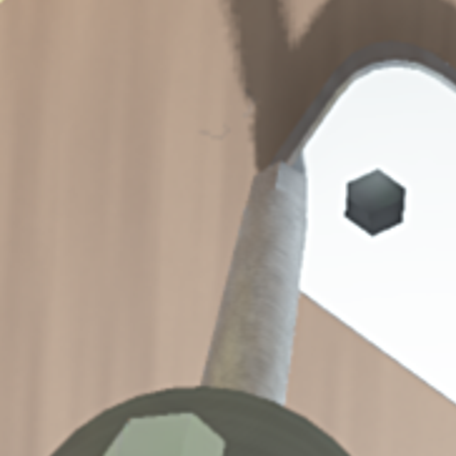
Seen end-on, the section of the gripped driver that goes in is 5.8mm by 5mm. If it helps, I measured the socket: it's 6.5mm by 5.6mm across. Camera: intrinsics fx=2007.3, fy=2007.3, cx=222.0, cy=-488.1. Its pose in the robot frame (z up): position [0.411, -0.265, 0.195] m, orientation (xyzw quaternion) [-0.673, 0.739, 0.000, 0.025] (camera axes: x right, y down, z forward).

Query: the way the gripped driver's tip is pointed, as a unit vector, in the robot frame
[-0.04, -0.04, -1.00]
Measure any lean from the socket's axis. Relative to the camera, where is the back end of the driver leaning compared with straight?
Toward the camera
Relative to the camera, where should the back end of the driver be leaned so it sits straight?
Away from the camera
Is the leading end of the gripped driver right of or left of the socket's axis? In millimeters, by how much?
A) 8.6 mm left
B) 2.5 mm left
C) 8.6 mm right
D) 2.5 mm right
A
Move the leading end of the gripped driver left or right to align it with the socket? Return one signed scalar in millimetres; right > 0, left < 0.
8.6
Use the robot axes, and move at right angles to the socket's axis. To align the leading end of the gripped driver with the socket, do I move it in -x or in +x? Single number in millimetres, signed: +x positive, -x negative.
-1.8
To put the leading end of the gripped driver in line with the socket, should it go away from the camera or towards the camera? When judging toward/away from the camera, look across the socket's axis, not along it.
away
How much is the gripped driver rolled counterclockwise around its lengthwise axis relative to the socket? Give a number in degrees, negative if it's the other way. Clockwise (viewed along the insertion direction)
5
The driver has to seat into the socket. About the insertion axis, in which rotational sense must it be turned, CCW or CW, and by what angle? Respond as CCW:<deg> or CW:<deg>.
CW:5
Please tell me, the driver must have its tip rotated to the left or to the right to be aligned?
To the left.
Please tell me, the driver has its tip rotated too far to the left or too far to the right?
Too far to the right.
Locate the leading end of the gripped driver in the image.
[280, 191]
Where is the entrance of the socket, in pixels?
[375, 202]
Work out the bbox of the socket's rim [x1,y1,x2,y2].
[343, 169, 406, 236]
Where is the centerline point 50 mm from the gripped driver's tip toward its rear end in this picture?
[242, 394]
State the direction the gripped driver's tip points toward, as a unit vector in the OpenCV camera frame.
[0.08, 0.07, 0.99]
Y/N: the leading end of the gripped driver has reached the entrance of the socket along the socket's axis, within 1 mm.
yes
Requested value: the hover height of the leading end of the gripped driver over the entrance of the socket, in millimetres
0.3 mm
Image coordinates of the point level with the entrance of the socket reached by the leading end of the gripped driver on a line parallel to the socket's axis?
[280, 191]
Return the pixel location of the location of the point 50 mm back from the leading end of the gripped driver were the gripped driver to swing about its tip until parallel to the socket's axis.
[275, 418]
